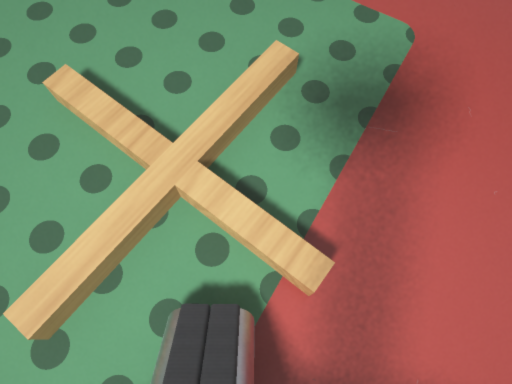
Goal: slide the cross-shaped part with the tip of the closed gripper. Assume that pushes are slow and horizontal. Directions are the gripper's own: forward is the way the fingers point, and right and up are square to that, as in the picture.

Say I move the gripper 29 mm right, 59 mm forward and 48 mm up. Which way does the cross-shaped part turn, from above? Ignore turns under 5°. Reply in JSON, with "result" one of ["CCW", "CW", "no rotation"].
{"result": "CCW"}

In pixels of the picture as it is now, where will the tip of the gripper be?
(283, 142)
